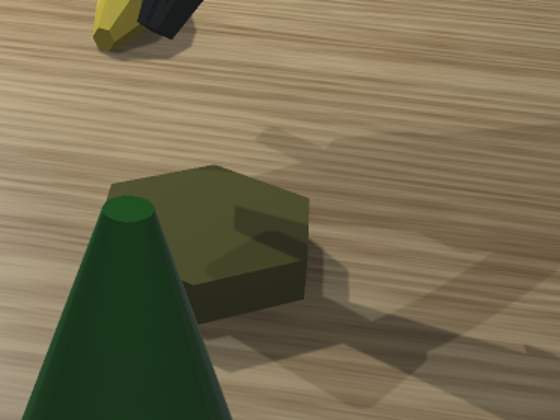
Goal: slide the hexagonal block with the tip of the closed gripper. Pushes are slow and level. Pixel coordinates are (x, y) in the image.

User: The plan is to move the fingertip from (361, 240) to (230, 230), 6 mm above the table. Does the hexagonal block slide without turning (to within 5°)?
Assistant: No
